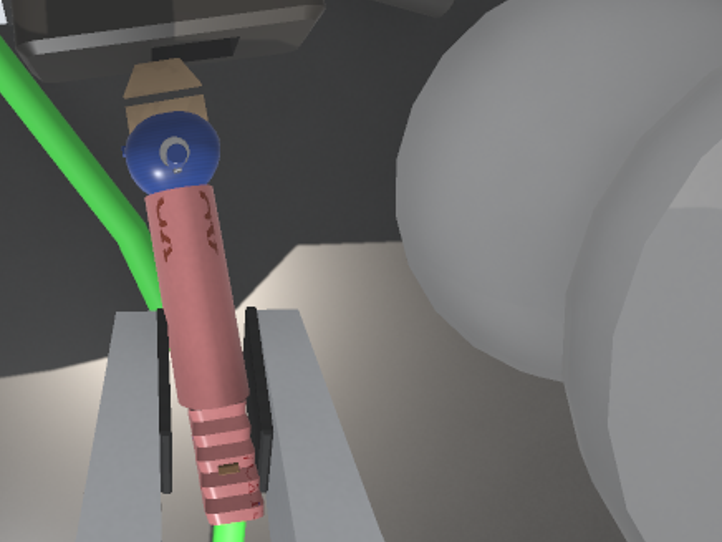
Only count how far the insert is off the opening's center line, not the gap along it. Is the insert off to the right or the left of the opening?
It's off to the left.
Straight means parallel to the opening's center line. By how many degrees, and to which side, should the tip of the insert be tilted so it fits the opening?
2° to the right
